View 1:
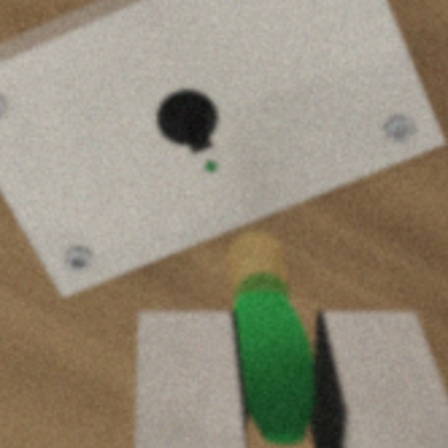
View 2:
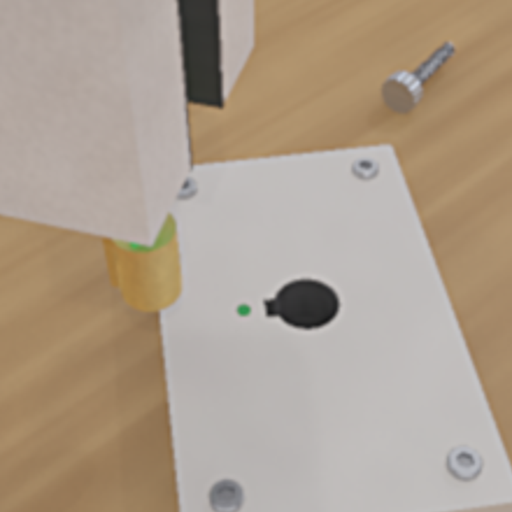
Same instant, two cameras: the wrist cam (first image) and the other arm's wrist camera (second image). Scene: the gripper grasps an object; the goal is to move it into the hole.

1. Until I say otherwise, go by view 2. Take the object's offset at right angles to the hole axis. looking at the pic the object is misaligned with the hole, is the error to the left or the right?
to the left
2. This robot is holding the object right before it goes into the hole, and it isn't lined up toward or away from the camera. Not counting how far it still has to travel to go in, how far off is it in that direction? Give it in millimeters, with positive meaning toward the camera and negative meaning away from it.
+3.3 mm
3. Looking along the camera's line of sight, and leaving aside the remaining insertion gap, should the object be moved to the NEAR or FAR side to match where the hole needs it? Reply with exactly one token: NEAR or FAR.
FAR
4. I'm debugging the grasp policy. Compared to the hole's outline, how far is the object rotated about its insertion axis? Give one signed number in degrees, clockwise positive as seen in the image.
25°
